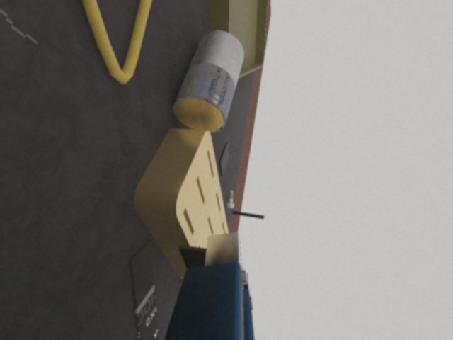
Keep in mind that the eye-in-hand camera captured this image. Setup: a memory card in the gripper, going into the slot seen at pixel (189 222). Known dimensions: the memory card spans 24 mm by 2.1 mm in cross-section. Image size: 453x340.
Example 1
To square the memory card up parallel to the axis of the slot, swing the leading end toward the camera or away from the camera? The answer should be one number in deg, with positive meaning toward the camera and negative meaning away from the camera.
+9
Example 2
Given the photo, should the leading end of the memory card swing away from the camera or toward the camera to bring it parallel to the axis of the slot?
Toward
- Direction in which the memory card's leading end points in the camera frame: [-0.94, -0.01, 0.35]
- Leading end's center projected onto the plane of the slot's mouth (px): [181, 261]
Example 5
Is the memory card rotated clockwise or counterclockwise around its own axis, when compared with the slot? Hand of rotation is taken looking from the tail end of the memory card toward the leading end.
Clockwise
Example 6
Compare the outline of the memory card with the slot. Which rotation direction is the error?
Clockwise
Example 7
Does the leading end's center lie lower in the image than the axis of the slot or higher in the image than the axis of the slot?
Lower
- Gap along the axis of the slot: 2.1 mm
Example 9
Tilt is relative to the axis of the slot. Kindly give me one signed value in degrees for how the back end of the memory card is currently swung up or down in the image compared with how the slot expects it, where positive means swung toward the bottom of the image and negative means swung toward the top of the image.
-3°
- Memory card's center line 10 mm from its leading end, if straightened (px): [202, 265]
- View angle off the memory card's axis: 62°
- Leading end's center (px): [185, 262]
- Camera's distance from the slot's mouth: 14.9 cm
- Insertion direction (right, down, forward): [-0.97, -0.12, 0.22]
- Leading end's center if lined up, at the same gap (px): [193, 222]
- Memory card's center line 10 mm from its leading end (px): [202, 264]
